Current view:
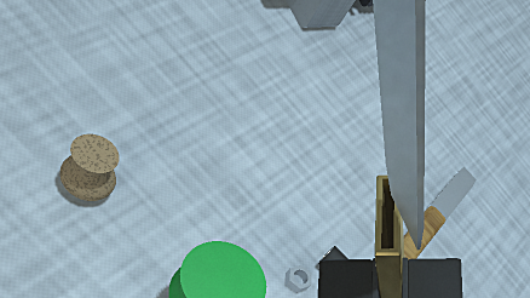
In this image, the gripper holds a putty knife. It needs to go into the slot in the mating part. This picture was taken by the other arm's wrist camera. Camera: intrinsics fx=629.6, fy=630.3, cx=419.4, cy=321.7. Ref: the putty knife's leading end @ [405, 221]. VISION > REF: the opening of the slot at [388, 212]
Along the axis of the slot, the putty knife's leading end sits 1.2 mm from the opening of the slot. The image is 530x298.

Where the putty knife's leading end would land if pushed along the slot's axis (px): [405, 225]
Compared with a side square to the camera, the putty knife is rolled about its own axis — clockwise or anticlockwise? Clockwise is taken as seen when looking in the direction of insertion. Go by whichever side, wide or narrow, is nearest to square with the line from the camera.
Anticlockwise
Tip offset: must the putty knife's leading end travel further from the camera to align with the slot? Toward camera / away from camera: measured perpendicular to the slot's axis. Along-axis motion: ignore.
Yes
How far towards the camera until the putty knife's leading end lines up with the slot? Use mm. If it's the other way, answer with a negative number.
-3
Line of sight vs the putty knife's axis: 34°
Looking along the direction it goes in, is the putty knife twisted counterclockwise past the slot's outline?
Yes.
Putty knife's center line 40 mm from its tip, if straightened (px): [397, 31]
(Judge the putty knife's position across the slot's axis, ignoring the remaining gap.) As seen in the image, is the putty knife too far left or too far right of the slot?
Too far right
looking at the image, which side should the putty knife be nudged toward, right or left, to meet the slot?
left
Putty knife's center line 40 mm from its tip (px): [398, 39]
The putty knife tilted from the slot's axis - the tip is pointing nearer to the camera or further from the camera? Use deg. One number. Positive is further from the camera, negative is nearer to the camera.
2
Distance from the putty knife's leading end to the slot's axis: 4 mm
